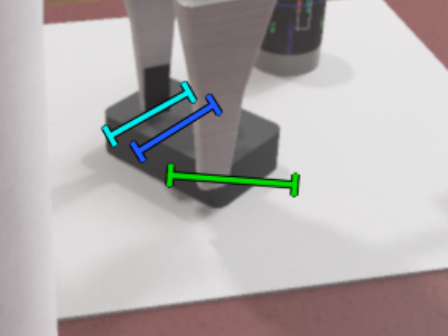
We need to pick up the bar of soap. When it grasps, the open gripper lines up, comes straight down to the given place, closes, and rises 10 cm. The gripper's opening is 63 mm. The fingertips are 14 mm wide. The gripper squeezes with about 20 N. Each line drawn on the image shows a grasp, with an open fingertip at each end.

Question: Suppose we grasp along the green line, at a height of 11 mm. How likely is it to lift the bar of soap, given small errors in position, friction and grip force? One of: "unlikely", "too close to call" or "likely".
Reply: unlikely
